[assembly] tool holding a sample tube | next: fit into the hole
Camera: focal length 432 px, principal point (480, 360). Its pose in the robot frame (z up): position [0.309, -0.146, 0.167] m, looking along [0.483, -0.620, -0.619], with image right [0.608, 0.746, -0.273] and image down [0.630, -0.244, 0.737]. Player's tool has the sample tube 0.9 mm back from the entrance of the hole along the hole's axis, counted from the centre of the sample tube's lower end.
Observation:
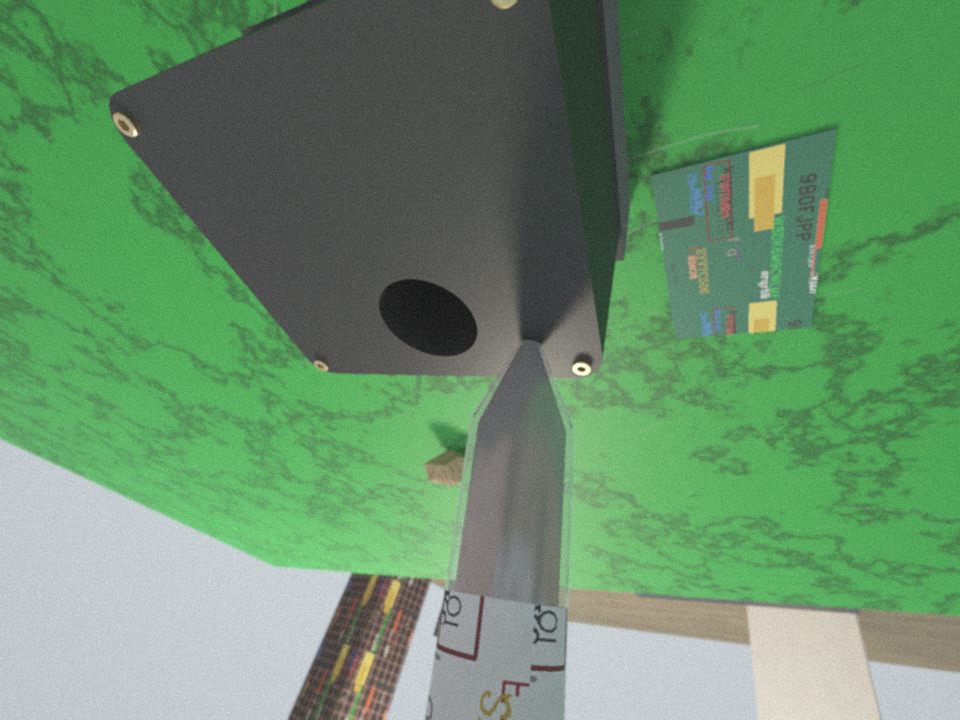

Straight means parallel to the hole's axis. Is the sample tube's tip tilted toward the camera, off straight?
Yes.

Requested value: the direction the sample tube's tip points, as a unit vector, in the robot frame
[-0.25, 0.03, -0.97]

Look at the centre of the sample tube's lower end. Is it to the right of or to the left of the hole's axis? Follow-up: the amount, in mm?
Right, 27 mm

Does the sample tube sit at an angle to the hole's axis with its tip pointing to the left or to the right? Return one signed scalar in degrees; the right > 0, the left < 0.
-11

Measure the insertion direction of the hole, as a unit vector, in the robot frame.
[0.00, 0.00, -1.00]

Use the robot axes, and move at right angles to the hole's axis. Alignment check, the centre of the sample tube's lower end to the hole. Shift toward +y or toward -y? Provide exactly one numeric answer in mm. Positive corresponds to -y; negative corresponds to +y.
22

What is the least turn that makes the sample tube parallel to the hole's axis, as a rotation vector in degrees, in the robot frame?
[-2, -15, 0]

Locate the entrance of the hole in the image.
(427, 320)

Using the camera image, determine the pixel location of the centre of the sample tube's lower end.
(529, 345)

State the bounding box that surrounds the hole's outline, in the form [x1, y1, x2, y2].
[378, 279, 477, 356]

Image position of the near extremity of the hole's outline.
(436, 284)

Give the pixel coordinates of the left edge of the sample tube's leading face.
(518, 343)

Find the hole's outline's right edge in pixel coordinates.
(475, 340)

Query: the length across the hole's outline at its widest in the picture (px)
106 px

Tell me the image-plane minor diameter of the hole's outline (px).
67 px

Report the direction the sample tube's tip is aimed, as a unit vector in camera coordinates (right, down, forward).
[0.13, -0.88, 0.46]

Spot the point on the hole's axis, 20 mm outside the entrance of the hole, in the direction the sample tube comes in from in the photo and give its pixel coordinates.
(398, 377)

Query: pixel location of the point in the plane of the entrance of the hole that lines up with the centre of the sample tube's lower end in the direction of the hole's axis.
(530, 343)
